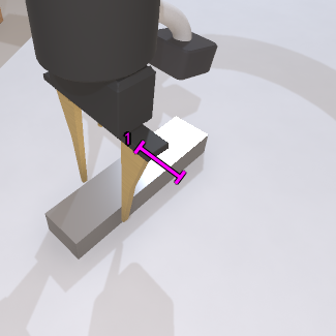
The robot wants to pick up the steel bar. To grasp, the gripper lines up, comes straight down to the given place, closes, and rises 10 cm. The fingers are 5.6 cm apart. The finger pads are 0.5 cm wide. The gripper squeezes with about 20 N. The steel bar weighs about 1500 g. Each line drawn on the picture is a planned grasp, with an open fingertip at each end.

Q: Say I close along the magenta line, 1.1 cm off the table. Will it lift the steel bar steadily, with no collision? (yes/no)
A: no
